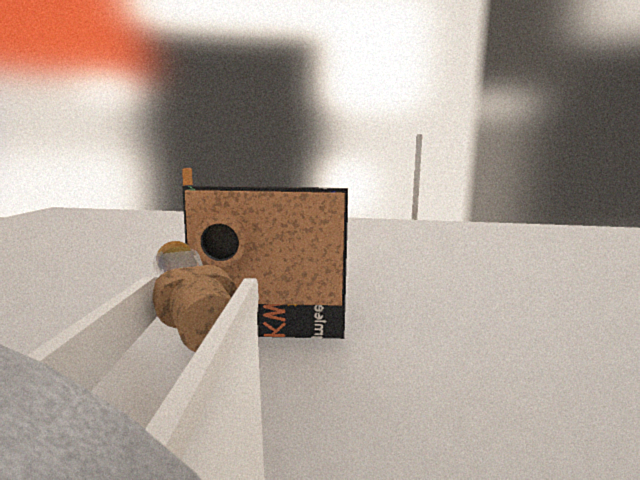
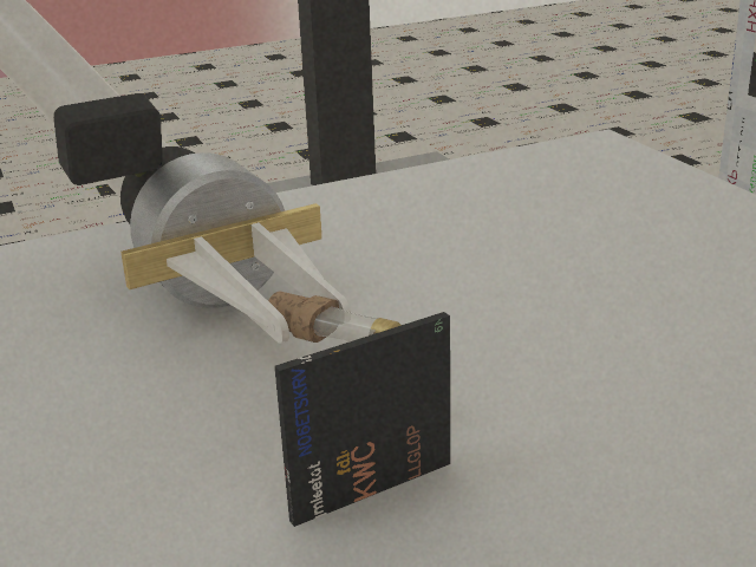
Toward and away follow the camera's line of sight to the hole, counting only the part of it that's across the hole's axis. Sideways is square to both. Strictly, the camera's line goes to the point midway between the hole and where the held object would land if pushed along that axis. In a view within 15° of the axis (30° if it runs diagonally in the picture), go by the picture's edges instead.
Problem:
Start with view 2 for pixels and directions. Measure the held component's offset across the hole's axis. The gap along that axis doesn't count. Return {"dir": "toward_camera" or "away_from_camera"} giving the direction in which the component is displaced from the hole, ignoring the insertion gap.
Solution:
{"dir": "away_from_camera"}
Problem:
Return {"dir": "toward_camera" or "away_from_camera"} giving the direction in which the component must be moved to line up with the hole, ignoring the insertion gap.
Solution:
{"dir": "toward_camera"}
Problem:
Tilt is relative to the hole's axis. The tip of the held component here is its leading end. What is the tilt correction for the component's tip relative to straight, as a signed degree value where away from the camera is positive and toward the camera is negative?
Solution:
-16°
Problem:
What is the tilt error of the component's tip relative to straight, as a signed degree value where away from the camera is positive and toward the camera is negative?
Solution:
+16°
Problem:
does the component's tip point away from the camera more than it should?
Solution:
yes
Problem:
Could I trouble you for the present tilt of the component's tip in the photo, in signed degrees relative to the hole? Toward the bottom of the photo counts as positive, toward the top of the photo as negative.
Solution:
-22°
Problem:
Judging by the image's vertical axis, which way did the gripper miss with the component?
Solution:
Up
